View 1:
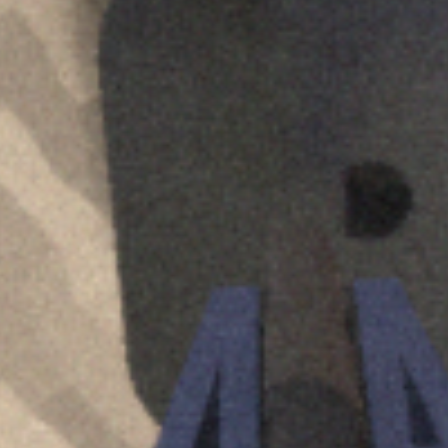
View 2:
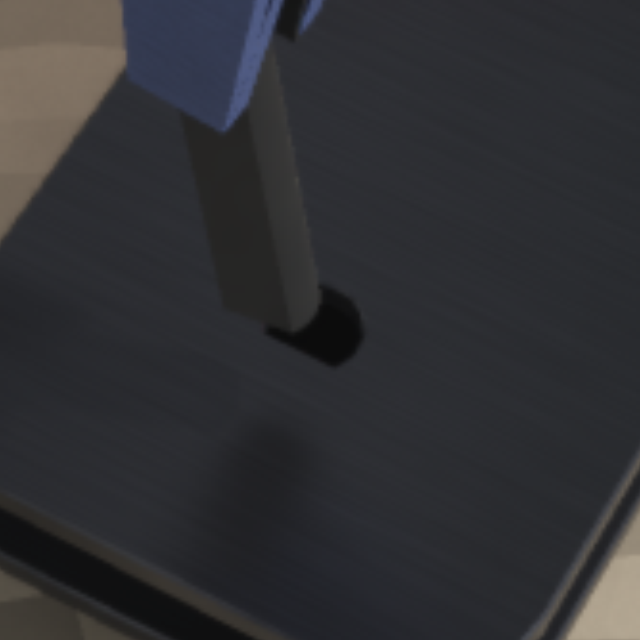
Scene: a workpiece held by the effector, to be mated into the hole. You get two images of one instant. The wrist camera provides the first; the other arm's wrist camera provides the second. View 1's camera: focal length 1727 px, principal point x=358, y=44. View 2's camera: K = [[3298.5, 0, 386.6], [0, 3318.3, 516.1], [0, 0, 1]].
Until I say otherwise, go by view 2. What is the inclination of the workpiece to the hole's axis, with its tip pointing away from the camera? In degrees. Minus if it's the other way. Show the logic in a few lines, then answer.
Tip at x=272, y=305
20 mm back along its center line: x=240, y=150
If it were straight, that would be at x=272, y=184
The difference has a component of 37.5 px away from the camera
At about 9.74 px/mm, that's 37.5 / 9.74 = 3.9 mm
Its rear end leans asin(3.9 / 20) = 11° that way, so its tip points toward the camera
So: -11
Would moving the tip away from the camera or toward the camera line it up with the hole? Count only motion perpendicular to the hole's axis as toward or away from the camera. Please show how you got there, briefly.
View 2: tip at x=272, y=305, hole at x=313, y=325
View 1: tip at x=293, y=255, hole at x=370, y=201
Let g be the gap along the axis, d the offset away from view 2's camera, and s the offset to the right in view 2
s ≈ -3.8 mm
In view 2 it looks 1.8 mm out along the axis: 0.51 g + 0.86 d + 0.01 s = 1.8
In view 1 it looks 6.5 mm out along the axis: 0.39 g - 0.55 d + 0.74 s = 6.5
Solving: g = 14.6 mm, d = -6.5 mm
So: away
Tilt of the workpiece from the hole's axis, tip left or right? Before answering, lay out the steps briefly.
Tip at x=272, y=305
20 mm back along its center line: x=240, y=150
If it were straight, that would be at x=272, y=184
The difference has a component of 32.4 px left
At about 11.56 px/mm, that's 32.4 / 11.56 = 2.8 mm
Its rear end leans asin(2.8 / 20) = 8° that way, so its tip points right
So: right
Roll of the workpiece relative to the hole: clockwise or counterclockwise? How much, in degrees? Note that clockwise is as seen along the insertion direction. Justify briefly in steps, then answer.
Across its tip, its midline runs from x=235, y=292 to x=309, y=318
Matched to the hole, that would run from x=235, y=292 to x=309, y=318
So it's rolled about 0°
So: 0°
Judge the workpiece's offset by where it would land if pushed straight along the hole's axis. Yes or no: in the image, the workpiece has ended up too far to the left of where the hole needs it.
Yes
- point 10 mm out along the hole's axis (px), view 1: x=367, y=237
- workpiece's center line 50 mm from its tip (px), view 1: x=300, y=389
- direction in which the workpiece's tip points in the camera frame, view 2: [0.11, 0.62, 0.78]
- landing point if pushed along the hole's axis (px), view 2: x=272, y=385
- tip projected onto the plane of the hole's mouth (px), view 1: x=303, y=202
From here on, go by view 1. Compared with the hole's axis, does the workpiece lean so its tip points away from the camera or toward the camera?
away
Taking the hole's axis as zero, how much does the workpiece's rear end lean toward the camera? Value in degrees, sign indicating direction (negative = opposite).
13
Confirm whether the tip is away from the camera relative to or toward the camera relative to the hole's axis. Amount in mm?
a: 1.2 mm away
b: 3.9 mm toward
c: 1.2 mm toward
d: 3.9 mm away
a
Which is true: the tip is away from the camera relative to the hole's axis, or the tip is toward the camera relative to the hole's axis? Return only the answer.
away
